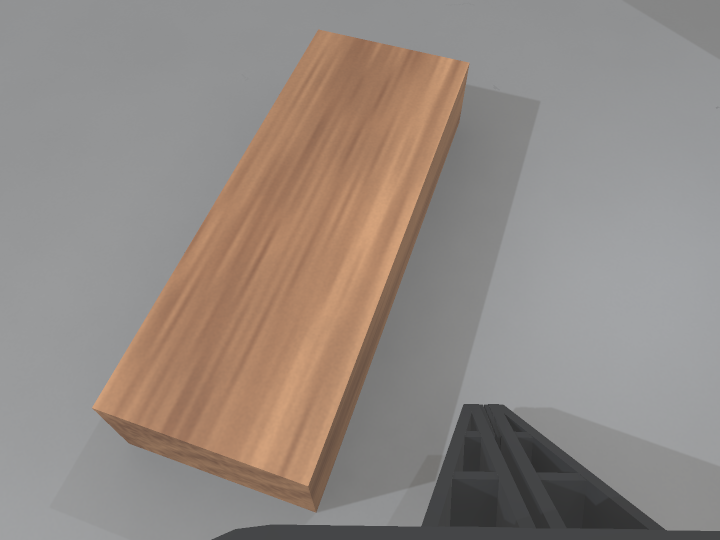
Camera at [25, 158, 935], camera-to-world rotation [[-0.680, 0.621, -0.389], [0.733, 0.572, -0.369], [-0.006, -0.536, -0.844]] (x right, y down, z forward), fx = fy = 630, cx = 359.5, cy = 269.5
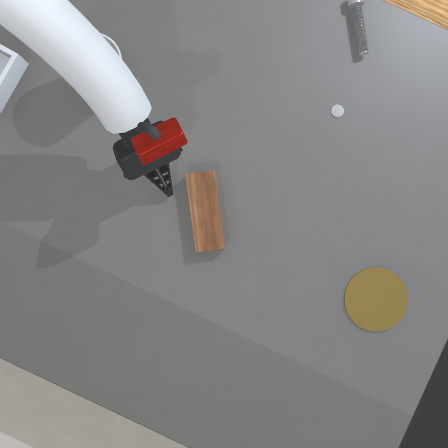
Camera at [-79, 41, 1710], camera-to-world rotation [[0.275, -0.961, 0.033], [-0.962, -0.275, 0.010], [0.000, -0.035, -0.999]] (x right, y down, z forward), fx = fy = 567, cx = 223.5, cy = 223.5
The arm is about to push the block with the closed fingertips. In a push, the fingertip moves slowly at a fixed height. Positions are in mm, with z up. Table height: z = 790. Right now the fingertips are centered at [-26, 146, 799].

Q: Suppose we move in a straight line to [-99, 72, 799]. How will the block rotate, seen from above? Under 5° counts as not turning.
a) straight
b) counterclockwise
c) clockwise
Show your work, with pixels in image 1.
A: The push goes from [482, 425] to [433, 97].
In image 1, it goes mostly up.
The center of mass is at [317, 232]. Projected to the push's height, it's at [318, 238].
The push's line passes right of the center of mass.
Pushing up, right of the center of mass, turns it counterclockwise.
Answer: b
